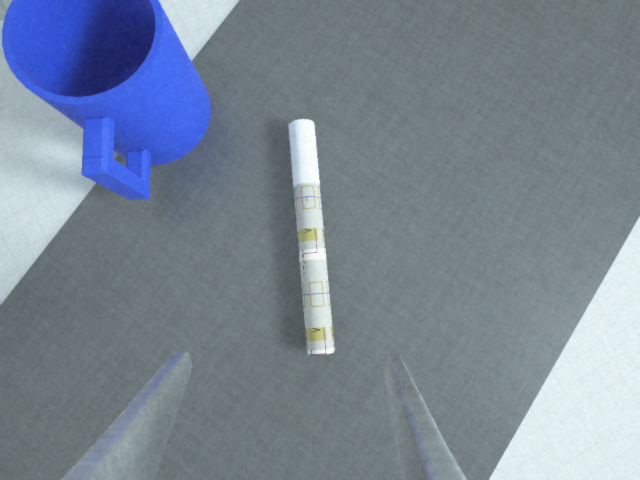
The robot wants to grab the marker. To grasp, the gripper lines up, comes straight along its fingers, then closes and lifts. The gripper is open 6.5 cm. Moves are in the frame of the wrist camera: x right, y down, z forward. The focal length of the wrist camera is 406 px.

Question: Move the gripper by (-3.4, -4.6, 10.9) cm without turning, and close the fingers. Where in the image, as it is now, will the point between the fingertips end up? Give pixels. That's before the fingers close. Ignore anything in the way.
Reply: (246, 232)

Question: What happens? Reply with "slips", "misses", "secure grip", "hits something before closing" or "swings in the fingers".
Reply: hits something before closing
